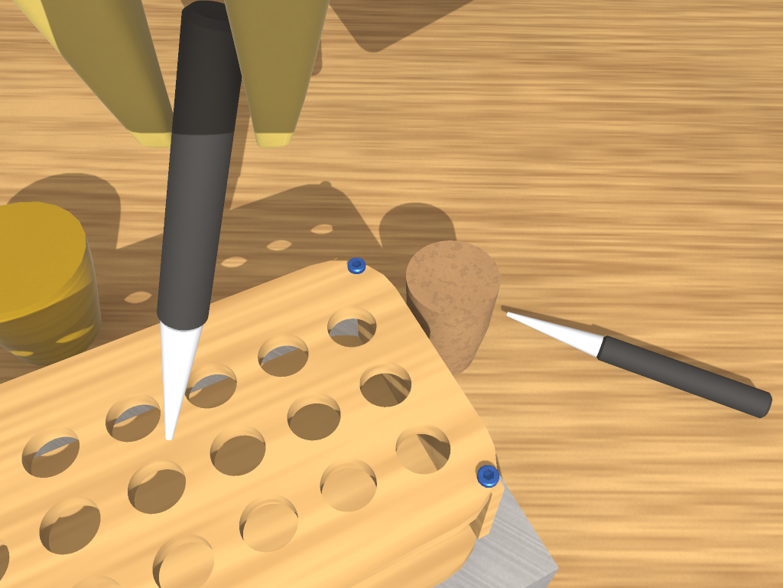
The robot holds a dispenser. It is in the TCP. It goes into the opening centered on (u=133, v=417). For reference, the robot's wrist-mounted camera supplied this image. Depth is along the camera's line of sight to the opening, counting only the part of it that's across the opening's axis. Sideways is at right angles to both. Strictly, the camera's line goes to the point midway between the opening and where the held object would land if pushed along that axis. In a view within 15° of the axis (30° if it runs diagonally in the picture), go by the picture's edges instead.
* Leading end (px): (169, 437)
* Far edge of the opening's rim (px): (122, 397)
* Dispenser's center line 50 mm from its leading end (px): (191, 237)
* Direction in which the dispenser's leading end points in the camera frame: [-0.25, 0.76, 0.60]
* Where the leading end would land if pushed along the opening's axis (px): (170, 440)
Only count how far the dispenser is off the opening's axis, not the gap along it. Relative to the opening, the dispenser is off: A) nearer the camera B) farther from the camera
A
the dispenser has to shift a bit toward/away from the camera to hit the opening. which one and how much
away, 9.1 mm
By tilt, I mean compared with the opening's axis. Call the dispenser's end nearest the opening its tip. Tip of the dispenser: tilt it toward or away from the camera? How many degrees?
Away, 4°
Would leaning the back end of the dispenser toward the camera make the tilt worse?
No
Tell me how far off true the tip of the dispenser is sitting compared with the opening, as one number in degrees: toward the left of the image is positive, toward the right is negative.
20°
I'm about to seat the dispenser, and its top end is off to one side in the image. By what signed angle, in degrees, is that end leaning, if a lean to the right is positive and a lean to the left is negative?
20°
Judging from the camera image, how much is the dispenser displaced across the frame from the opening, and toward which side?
4.2 mm toward the right
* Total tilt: 21 degrees
